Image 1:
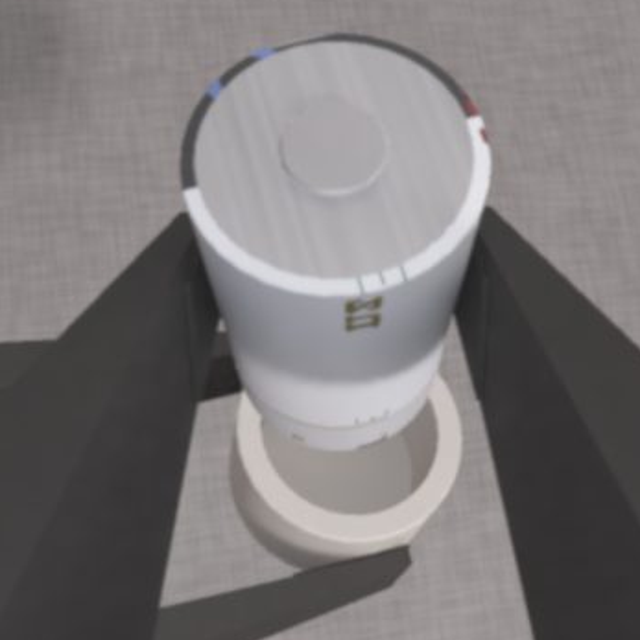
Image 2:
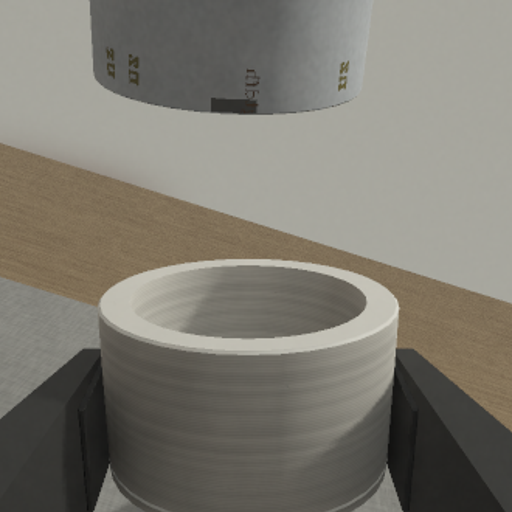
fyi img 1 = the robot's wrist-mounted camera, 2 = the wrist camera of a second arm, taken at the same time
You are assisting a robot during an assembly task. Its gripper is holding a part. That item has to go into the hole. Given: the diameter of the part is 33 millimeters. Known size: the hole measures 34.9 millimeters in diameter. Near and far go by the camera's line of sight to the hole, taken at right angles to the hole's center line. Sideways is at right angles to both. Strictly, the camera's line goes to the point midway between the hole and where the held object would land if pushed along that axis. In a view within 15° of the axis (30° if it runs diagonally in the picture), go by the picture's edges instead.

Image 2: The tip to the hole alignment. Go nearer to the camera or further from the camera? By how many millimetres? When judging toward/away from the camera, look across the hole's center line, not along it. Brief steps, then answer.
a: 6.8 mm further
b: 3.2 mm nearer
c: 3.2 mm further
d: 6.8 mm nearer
Image 2: tip at x=228, y=79, hole at x=248, y=296
Image 1: tip at x=337, y=351, hole at x=350, y=425
Let g be the gap along the axis, d the offset away from image 2's camera, and s the offset to the right in image 2
s ≈ -2.5 mm
In image 2 it looks 26.9 mm out along the axis: 0.95 g + 0.3 d = 26.9
In image 1 it looks -6.8 mm across the axis (right is positive): 0.77 d + 0.64 s = -6.8
Solving: g = 30.4 mm, d = -6.8 mm
Final answer: a

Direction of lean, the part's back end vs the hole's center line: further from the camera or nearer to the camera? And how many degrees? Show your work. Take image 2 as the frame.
If it were straight, the part would be seen about 87° from end-on
It's seen about 77° from end-on
Its back end leans 87 - 77 = 10° nearer to the camera, so its tip points further from the camera
Final answer: 10° nearer
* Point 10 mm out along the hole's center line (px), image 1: x=359, y=405
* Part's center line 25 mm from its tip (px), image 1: x=336, y=290
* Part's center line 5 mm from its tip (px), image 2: x=230, y=36
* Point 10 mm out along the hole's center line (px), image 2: x=248, y=230
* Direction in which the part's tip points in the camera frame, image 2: [-0.05, 0.83, 0.55]
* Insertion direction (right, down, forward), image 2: [0.00, 0.92, 0.39]
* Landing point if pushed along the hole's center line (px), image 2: x=230, y=311
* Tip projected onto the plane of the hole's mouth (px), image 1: x=313, y=420
